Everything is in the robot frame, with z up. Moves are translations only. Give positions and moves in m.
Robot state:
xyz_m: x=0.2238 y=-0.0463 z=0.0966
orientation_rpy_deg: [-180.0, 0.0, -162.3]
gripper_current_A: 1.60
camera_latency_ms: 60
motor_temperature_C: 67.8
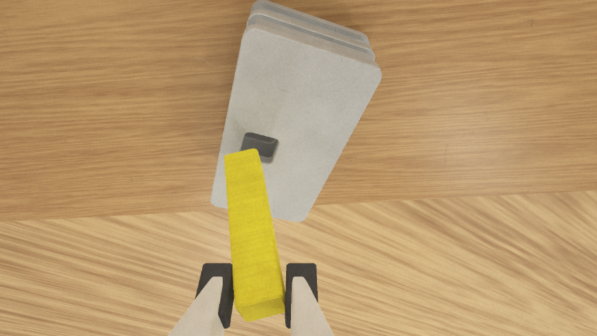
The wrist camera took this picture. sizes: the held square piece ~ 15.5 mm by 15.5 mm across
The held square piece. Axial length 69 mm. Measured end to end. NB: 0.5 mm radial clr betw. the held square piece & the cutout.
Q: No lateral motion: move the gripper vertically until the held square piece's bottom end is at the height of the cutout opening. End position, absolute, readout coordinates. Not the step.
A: x=0.2238 y=-0.0463 z=0.0893
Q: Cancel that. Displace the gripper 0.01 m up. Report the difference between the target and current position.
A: x=0.0000 y=0.0000 z=0.0100
